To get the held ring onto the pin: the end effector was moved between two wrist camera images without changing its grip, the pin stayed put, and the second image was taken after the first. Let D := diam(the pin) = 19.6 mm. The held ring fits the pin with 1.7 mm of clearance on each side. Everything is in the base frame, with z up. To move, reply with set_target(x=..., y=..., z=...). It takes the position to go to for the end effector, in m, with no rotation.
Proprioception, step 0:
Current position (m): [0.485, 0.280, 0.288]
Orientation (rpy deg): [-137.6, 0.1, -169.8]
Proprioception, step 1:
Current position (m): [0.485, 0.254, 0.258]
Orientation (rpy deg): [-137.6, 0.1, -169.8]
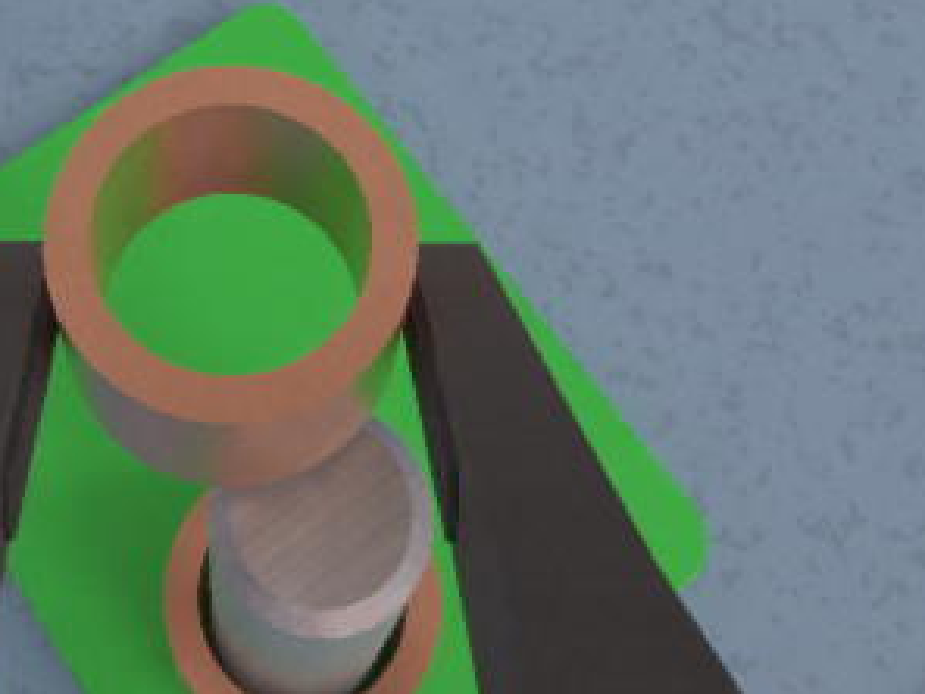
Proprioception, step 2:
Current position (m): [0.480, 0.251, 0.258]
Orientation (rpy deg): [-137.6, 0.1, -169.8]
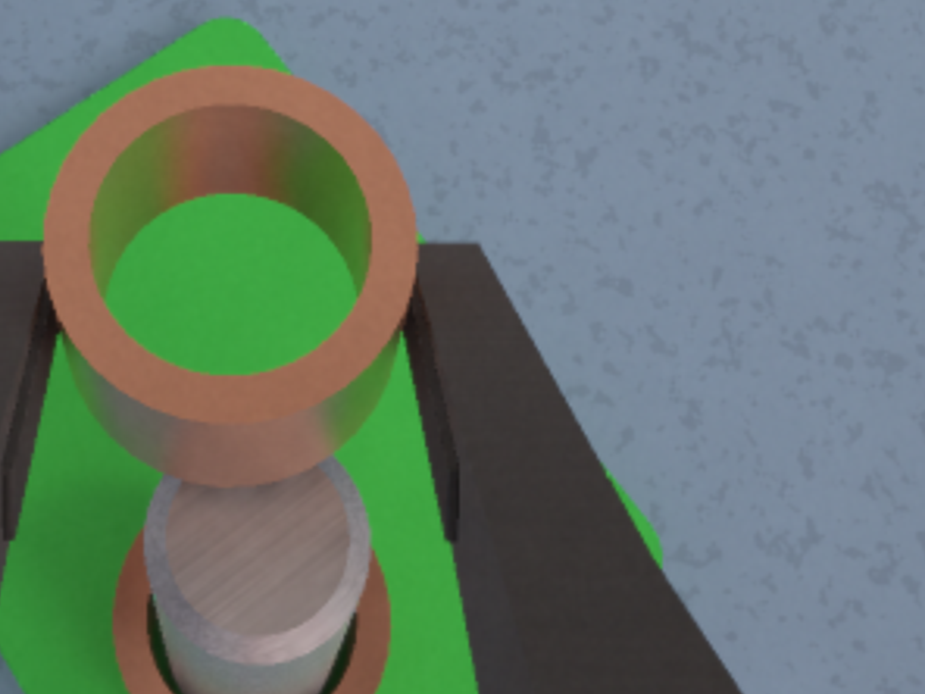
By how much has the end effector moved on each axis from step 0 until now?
[-0.005, -0.029, -0.030]
